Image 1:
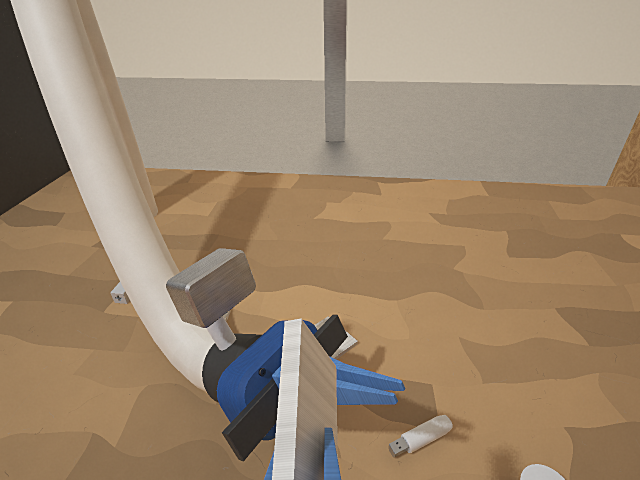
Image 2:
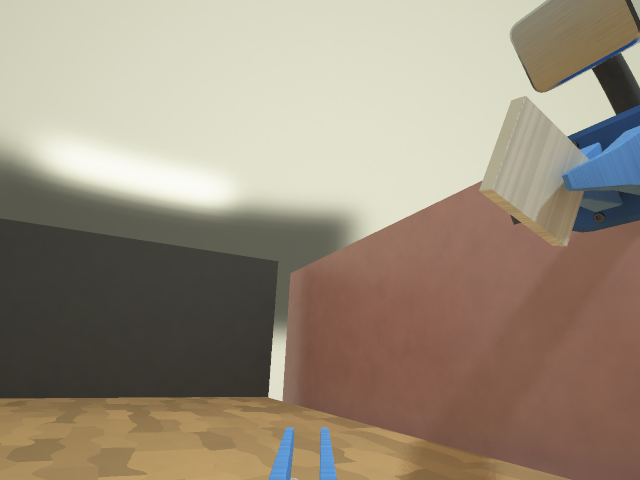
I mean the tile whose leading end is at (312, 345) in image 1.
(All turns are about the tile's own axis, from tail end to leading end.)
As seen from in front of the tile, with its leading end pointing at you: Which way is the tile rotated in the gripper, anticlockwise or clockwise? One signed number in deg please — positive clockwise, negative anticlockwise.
18
